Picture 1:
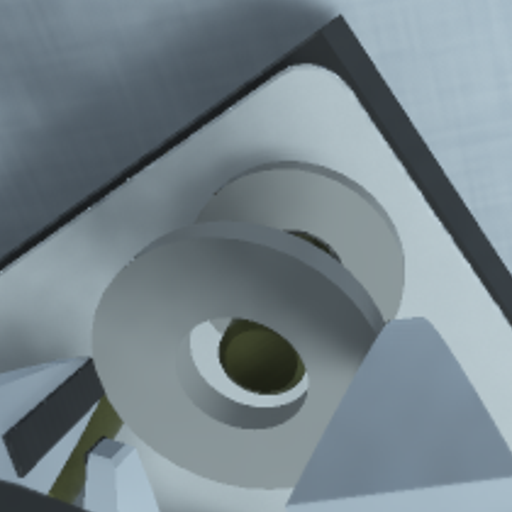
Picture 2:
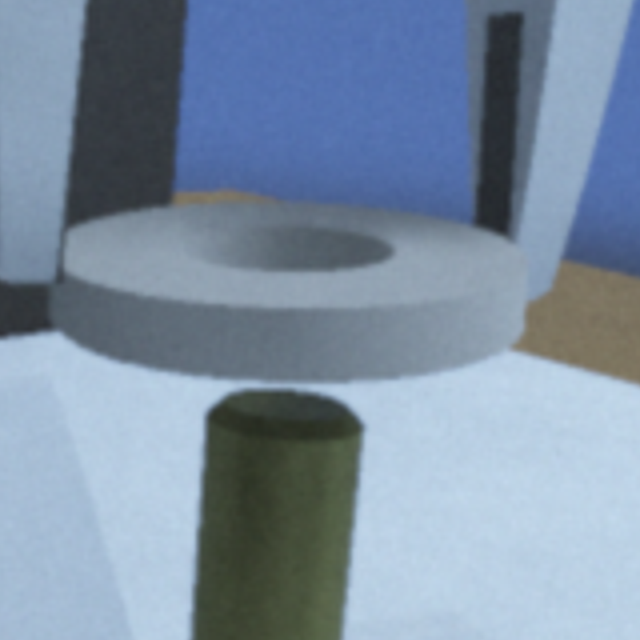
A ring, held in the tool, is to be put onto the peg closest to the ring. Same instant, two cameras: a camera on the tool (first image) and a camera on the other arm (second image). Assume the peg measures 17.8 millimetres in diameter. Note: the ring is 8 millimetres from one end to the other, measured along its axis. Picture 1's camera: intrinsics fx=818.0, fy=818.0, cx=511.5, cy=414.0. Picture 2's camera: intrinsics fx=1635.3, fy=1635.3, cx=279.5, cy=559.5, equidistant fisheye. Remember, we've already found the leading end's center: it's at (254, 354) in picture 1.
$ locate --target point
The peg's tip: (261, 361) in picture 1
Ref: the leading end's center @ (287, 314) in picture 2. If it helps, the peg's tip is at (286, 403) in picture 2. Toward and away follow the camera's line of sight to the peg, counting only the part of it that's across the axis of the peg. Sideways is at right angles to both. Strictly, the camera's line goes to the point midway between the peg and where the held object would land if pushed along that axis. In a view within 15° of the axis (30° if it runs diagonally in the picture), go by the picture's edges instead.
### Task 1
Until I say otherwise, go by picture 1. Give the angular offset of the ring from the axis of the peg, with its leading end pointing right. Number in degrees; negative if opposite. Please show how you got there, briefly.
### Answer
Leading end at (254, 354)
10 mm back along its center line: (238, 382)
If it were straight, that would be at (242, 380)
The difference has a component of 2.9 px left
At about 5.87 px/mm, that's 2.9 / 5.87 = 0.5 mm
Its back end leans asin(0.5 / 10) = 3° that way, so its leading end points right
Answer: 3

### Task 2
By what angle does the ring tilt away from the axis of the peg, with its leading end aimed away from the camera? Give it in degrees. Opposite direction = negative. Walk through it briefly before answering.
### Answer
Leading end at (254, 354)
10 mm back along its center line: (238, 382)
If it were straight, that would be at (242, 380)
The difference has a component of 3.6 px away from the camera
At about 4.75 px/mm, that's 3.6 / 4.75 = 0.8 mm
Its back end leans asin(0.8 / 10) = 5° that way, so its leading end points toward the camera
Answer: -5

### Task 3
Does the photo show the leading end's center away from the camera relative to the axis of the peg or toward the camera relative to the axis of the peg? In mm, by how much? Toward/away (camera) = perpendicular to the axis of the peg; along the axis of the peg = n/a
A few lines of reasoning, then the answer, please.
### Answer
Picture 1: leading end at (254, 354), peg at (261, 361)
Picture 2: leading end at (287, 314), peg at (286, 403)
Let g be the gap along the axis, d the offset away from picture 1's camera, and s the offset to the right in picture 1
s ≈ -1.8 mm
In picture 1 it looks -0.7 mm out along the axis: 0.51 g + 0.86 d + 0.01 s = -0.7
In picture 2 it looks 10.0 mm out along the axis: 0.97 g - 0.24 d - 0.04 s = 10.0
Solving: g = 8.8 mm, d = -6.0 mm
Answer: 6.0 mm toward

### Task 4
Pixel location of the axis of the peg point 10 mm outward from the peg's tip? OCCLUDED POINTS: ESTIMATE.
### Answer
(251, 386)

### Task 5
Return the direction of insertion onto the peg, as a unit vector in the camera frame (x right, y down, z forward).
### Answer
[-0.07, -0.52, 0.85]

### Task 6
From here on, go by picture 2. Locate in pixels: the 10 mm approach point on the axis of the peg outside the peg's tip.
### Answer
(294, 314)

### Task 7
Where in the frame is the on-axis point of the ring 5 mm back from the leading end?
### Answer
(288, 271)

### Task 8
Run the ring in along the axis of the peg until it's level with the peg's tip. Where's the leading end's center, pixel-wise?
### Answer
(280, 389)

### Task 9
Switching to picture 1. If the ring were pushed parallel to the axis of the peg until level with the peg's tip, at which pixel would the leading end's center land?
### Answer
(263, 334)
